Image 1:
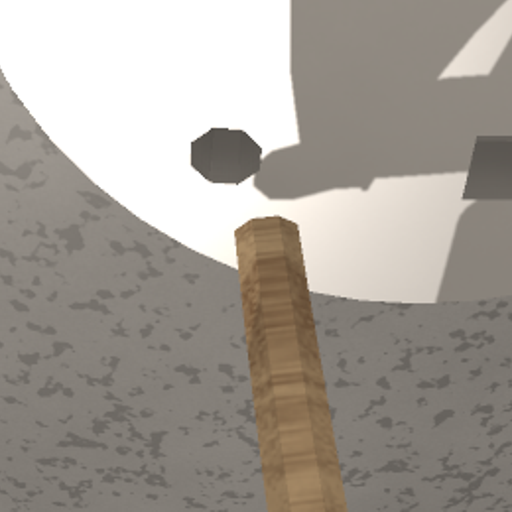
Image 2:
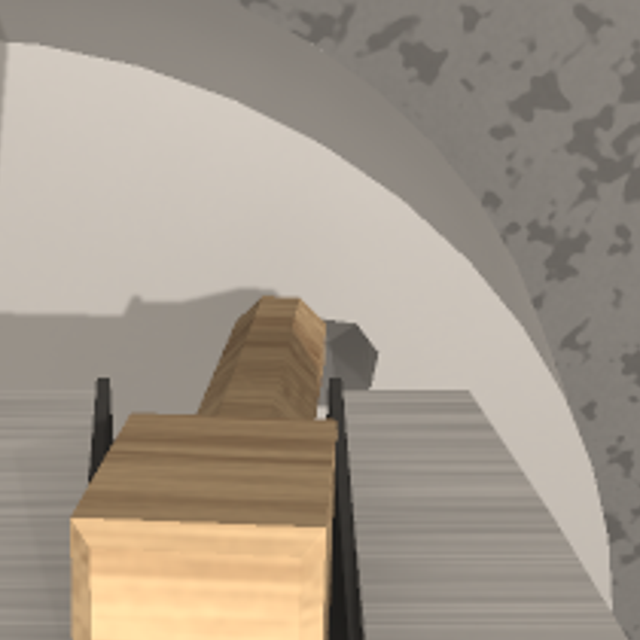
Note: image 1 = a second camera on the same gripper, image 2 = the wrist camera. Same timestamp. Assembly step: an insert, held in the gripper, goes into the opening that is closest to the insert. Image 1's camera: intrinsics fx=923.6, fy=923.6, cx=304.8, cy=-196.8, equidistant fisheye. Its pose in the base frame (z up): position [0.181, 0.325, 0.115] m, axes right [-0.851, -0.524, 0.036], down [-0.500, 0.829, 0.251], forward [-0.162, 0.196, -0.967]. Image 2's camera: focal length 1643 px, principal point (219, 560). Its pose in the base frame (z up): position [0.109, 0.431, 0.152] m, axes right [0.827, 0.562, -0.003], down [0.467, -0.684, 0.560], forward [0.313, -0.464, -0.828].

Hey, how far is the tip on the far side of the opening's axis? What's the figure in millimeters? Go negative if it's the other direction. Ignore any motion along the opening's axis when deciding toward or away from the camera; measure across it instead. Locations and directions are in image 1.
5.4

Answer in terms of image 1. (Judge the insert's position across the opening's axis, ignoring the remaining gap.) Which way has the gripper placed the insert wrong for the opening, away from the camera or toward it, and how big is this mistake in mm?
Away from the camera, 5.4 mm.

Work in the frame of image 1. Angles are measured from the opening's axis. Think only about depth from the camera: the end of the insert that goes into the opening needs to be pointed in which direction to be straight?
Away from the camera

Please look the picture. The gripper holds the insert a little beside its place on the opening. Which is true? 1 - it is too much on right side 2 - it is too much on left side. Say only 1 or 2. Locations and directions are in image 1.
1

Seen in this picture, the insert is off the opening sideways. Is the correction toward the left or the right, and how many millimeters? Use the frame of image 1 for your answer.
Toward the left, 4.9 mm

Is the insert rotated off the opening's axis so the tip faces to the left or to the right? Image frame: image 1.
left

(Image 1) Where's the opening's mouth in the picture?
(225, 156)

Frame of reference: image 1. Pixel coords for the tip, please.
(266, 234)

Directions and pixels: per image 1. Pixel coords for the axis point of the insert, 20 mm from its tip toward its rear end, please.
(288, 391)

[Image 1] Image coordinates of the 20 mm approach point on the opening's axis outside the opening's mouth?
(218, 273)

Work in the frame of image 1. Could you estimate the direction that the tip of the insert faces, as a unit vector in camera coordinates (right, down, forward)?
[-0.13, -0.48, 0.87]

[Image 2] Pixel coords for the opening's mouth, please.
(327, 364)

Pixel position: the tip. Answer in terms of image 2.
(280, 341)

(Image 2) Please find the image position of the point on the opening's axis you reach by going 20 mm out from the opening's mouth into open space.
(341, 487)

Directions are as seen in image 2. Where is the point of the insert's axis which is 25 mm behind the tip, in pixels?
(258, 419)

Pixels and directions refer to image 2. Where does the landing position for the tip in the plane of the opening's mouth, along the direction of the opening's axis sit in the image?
(277, 300)

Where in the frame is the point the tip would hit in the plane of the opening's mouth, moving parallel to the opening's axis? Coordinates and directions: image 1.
(266, 193)
